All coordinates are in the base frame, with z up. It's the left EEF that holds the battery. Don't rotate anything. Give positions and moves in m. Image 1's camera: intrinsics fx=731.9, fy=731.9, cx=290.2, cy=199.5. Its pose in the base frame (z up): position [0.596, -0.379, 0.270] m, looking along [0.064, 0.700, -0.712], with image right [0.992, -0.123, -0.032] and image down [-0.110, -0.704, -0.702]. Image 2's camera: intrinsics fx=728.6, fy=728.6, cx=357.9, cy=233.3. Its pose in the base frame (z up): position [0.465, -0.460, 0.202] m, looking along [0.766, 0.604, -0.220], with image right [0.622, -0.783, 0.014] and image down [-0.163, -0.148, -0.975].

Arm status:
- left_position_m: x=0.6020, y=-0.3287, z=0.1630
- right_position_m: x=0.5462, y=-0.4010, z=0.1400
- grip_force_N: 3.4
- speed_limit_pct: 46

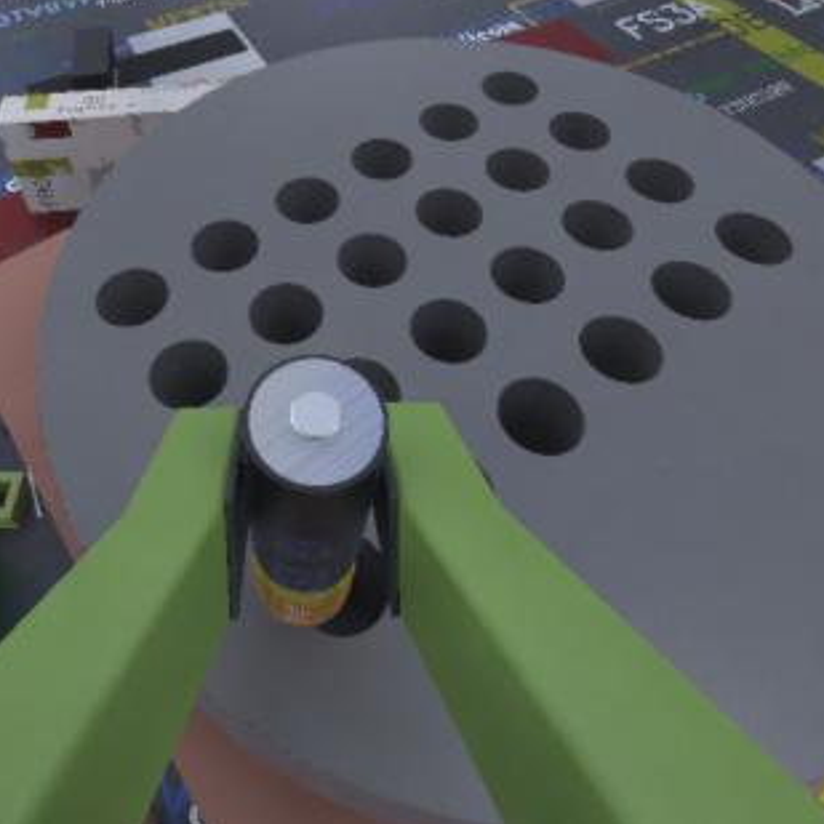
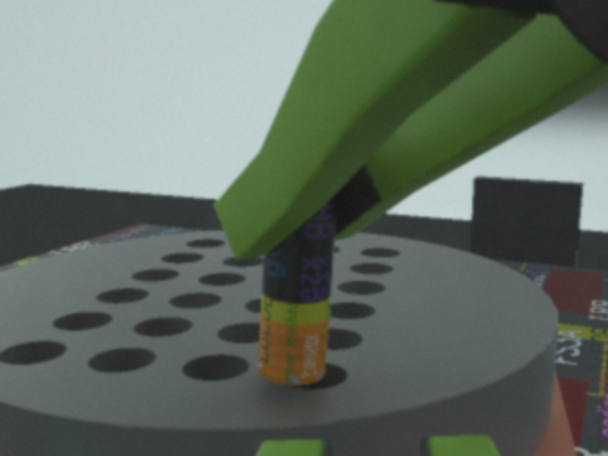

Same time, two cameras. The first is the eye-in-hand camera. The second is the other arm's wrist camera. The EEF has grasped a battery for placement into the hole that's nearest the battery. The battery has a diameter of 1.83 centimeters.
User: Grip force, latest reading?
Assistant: 3.4 N
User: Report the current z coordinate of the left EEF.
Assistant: 0.1630 m
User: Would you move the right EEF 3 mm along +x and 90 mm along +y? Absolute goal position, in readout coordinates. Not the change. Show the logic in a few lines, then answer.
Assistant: Now at x=0.5462, y=-0.4010, z=0.1400
Move by x=0.0030, y=0.0900, z=0.0000
x: 0.5462 + 0.0030 = 0.5492
y: -0.4010 + 0.0900 = -0.3110
z: 0.1400 + 0.0000 = 0.1400
=> x=0.5492, y=-0.3110, z=0.1400
